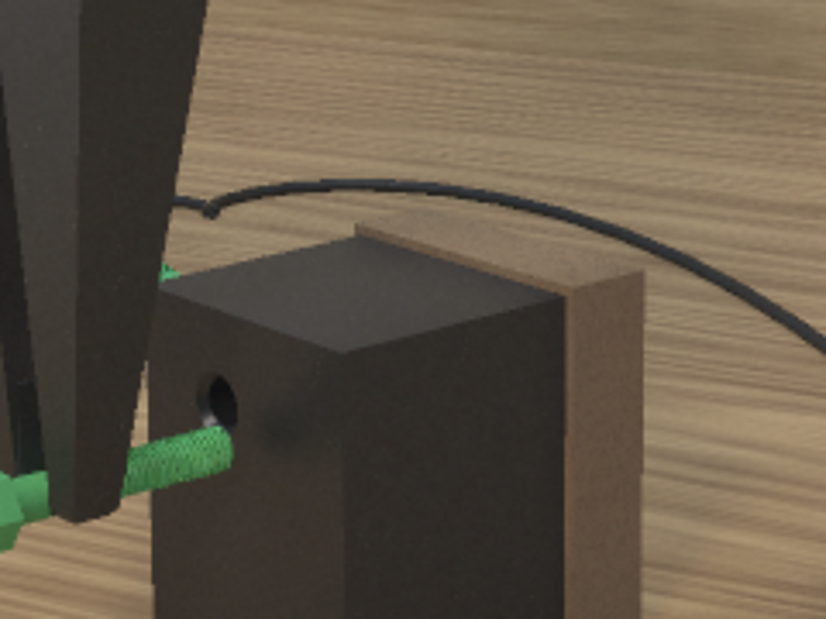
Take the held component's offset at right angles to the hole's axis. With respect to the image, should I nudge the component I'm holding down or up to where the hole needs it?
up
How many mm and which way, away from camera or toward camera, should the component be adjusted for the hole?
4.9 mm away from the camera.
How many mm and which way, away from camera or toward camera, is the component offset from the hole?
4.9 mm toward the camera.
